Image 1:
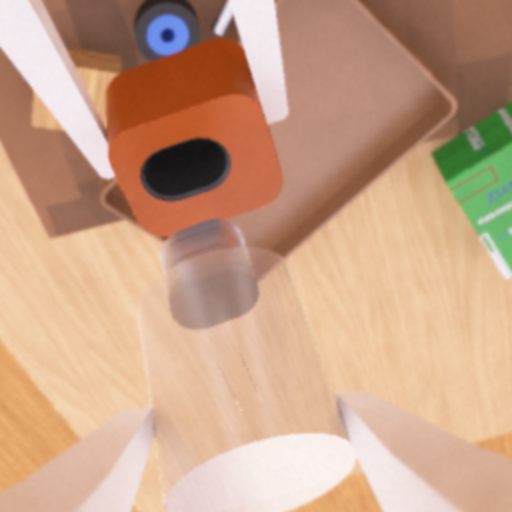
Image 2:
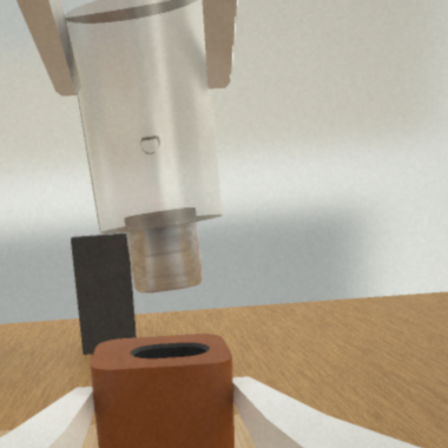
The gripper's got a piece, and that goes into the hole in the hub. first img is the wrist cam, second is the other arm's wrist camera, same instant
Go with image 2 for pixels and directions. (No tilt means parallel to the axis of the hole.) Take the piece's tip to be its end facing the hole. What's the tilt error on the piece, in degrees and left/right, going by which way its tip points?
4° right

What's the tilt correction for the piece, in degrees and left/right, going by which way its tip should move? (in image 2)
4° left

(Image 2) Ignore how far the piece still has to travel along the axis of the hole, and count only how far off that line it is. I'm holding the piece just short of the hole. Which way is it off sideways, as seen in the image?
Right.

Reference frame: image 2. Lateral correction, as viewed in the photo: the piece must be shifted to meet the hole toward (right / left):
Left
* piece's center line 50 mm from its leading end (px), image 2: [144, 97]
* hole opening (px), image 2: [169, 350]

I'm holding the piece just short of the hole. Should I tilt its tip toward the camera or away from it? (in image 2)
Toward the camera.
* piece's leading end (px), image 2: [169, 286]

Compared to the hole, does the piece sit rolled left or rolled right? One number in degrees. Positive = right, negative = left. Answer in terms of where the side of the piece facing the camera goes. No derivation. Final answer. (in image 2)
1
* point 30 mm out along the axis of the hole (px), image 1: [197, 252]
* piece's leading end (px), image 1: [201, 246]
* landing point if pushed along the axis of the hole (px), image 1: [194, 203]

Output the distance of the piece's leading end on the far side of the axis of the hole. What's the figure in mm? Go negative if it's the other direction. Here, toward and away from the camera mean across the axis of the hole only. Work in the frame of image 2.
10.0

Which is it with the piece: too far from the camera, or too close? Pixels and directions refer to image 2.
Too far from the camera, 10.0 mm.
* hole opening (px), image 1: [185, 170]
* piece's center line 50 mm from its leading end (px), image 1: [238, 397]

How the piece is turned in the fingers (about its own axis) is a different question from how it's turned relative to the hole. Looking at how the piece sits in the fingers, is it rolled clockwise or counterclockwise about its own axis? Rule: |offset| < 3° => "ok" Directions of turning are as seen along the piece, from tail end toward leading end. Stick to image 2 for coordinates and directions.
counterclockwise

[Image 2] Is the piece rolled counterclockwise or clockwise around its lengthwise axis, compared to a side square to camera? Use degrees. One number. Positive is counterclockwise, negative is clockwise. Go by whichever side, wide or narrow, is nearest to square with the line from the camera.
1
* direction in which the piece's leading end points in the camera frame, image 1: [-0.15, -0.69, 0.71]
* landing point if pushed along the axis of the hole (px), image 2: [172, 341]
